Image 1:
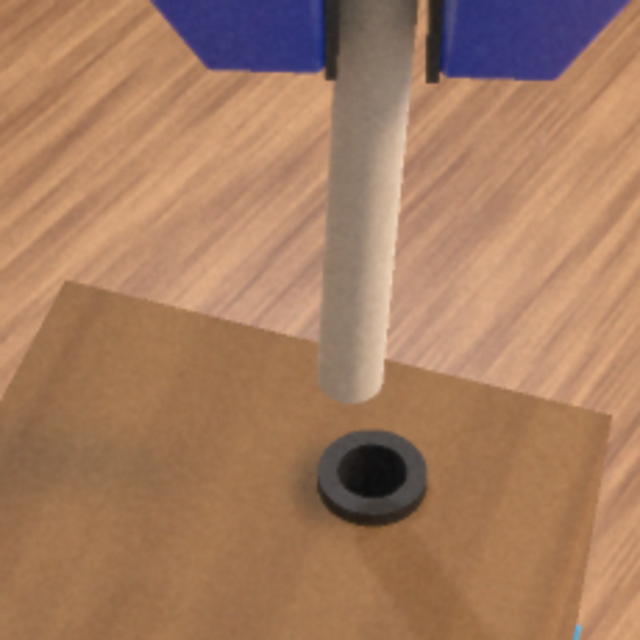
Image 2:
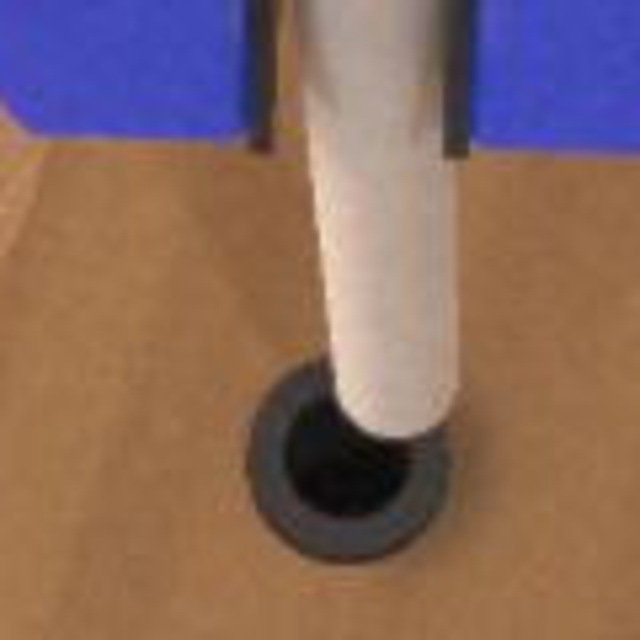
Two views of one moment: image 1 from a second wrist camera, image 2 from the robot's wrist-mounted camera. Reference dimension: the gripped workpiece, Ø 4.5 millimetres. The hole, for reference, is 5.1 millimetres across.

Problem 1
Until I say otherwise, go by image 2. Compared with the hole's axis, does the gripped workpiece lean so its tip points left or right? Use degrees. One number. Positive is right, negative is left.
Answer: 2

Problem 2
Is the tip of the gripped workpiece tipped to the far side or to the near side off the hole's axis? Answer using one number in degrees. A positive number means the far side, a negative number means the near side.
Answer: -1

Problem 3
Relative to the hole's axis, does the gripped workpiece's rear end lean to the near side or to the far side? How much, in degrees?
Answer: far side, 1°

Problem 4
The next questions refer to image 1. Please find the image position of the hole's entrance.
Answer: (372, 471)

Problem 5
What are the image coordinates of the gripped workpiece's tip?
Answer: (349, 378)

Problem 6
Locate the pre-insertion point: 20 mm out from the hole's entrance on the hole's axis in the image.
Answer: (378, 267)

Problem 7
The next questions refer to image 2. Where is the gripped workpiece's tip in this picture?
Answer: (397, 376)

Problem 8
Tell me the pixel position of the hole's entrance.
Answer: (348, 454)

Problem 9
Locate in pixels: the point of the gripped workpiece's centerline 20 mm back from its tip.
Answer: (383, 165)

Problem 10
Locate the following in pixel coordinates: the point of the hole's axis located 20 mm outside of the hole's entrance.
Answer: (352, 284)

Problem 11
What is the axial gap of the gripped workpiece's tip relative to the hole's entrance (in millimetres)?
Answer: 9.7 mm

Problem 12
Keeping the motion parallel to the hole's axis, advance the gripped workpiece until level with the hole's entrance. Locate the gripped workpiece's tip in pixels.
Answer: (392, 454)

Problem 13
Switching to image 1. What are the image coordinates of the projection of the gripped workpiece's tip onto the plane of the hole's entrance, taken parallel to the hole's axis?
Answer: (348, 471)

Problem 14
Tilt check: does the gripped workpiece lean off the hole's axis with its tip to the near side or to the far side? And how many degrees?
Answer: far side, 1°
